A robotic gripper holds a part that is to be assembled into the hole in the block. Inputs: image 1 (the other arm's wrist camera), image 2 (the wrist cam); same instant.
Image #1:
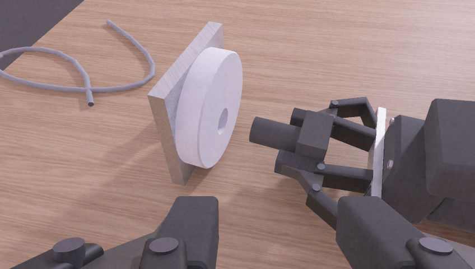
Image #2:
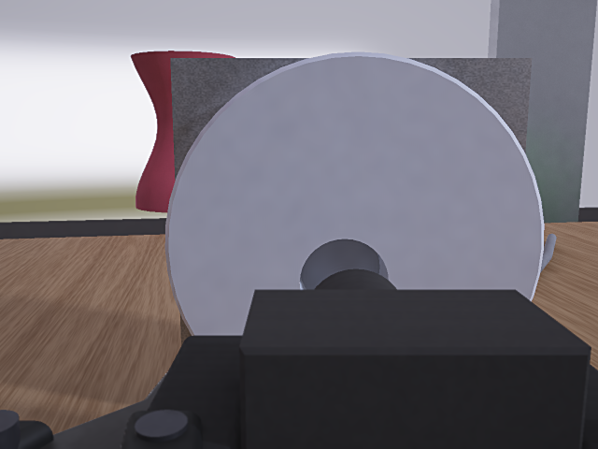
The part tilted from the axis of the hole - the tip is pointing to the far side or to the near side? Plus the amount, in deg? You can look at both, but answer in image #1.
0°

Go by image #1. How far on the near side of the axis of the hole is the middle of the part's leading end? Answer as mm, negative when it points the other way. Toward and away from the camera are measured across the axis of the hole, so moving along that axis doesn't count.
-0.3

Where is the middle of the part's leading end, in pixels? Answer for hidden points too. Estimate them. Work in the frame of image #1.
[253, 129]

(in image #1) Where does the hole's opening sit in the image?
[223, 121]

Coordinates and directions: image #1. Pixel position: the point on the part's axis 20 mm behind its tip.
[281, 136]

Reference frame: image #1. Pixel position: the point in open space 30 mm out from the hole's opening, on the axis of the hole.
[264, 131]

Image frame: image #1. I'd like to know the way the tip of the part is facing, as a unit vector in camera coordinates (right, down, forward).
[-0.94, -0.25, 0.23]

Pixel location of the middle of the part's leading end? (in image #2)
[355, 318]

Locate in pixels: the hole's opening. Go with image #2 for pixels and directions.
[344, 282]

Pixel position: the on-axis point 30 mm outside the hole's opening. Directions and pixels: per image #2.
[359, 333]

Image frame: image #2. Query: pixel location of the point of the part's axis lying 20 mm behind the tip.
[369, 367]

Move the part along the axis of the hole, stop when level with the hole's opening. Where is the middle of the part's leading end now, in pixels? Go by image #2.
[344, 283]

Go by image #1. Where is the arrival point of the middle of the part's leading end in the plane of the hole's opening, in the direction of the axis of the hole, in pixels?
[223, 121]

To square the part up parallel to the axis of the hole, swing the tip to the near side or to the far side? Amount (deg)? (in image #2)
0°
